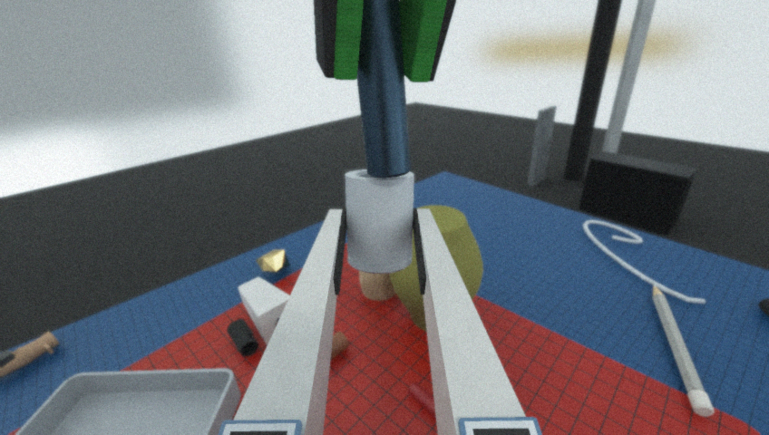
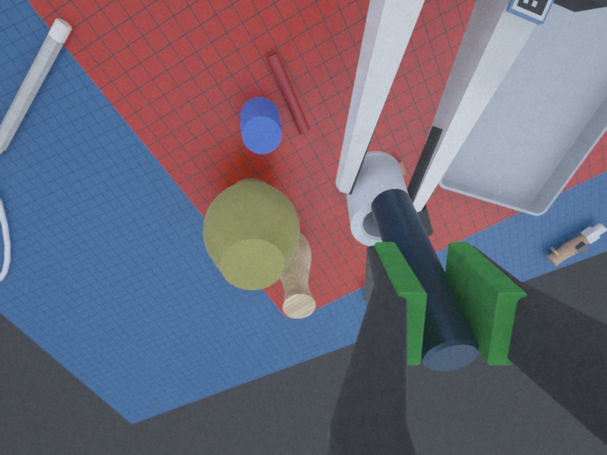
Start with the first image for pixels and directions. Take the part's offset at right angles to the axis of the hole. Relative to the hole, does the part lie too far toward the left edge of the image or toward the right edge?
It lies too far toward the right edge.
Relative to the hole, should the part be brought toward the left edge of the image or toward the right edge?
It should be brought toward the left edge.
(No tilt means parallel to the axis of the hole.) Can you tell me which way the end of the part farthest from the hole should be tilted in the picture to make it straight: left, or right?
Right
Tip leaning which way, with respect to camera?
Away from the camera.
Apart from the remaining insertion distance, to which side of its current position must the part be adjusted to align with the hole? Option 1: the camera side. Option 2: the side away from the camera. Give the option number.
2
